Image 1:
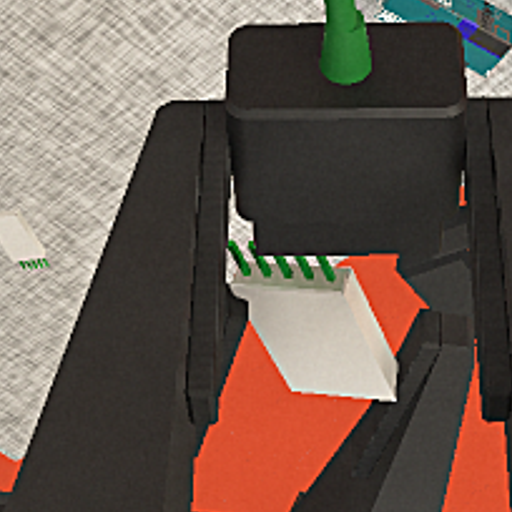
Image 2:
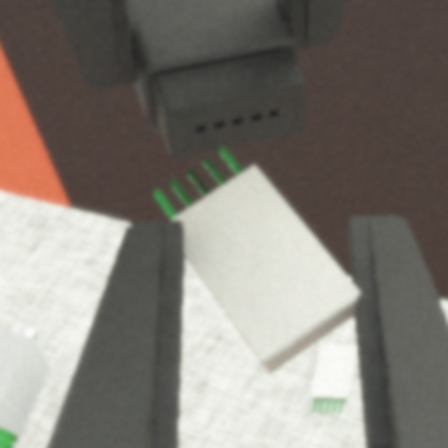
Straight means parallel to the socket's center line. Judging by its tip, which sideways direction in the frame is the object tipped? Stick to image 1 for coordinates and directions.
Left
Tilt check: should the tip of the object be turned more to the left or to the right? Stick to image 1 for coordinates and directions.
right
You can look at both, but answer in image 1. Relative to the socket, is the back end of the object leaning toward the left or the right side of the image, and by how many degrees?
Toward the right side, 15 degrees
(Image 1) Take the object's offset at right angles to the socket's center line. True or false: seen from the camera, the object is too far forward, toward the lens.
False
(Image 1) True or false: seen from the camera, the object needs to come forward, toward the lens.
True
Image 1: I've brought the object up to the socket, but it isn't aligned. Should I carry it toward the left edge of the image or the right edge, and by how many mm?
The right edge, 8.1 mm
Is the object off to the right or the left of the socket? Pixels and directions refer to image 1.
It's off to the left.
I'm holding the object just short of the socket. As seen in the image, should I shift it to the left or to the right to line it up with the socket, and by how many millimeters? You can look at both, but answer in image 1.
To the right, 8.1 mm
